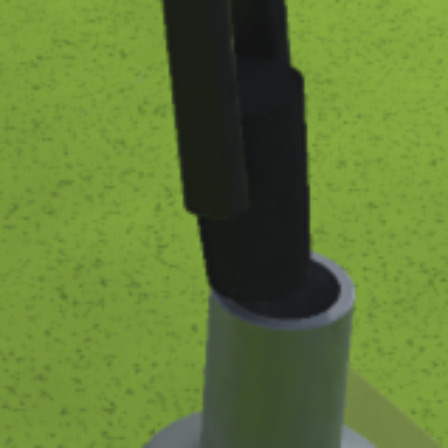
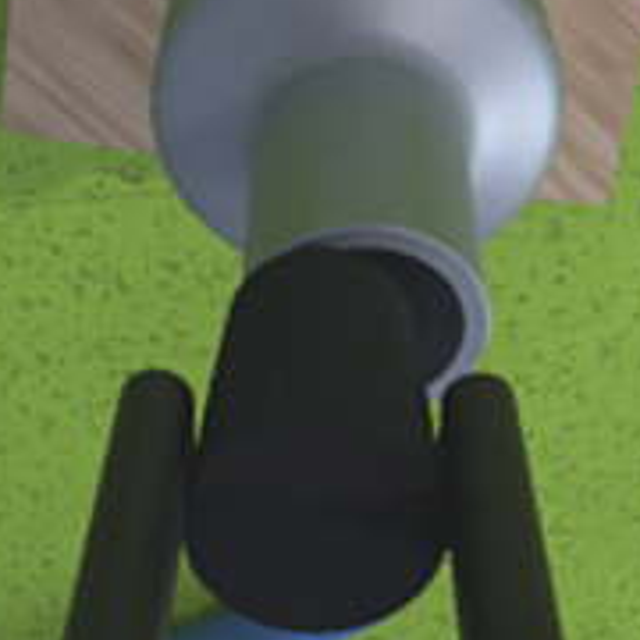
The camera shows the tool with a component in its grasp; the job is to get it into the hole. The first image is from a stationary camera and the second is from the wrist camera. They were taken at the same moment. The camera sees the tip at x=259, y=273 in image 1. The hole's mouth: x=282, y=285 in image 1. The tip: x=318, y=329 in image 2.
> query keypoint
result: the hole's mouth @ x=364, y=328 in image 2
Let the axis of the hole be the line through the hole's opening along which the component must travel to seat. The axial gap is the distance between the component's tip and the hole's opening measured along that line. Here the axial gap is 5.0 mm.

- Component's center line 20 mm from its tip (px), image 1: x=250, y=181
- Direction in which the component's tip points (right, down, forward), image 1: [0.11, 0.93, 0.36]
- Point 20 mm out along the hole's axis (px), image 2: x=367, y=439
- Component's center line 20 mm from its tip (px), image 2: x=317, y=420
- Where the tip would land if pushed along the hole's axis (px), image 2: x=318, y=303
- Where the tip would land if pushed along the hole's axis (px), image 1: x=257, y=294
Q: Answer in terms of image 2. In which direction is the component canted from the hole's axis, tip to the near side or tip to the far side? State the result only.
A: Far side
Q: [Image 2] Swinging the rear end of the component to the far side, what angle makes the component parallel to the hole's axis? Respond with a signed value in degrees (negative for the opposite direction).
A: 9
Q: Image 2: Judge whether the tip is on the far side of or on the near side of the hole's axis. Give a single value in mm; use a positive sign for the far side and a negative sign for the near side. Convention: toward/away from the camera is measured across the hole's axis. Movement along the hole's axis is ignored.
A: -4
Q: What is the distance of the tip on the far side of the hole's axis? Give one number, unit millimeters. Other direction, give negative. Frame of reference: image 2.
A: -4
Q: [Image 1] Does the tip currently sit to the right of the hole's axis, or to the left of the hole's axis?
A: Left
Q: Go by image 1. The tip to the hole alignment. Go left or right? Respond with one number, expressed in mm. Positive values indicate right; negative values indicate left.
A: 5
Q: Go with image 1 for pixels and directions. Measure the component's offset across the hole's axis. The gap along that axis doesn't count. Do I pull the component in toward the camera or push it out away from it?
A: Push it out away from the camera, 4 mm.
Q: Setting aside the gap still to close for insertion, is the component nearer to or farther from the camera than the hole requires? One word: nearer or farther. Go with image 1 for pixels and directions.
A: nearer
